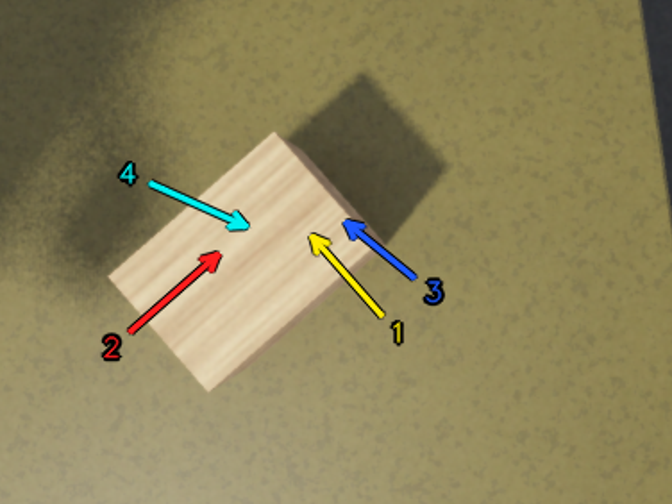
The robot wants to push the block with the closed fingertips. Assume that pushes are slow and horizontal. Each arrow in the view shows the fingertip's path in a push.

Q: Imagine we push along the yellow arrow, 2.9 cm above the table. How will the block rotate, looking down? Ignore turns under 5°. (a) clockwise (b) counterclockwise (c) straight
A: b
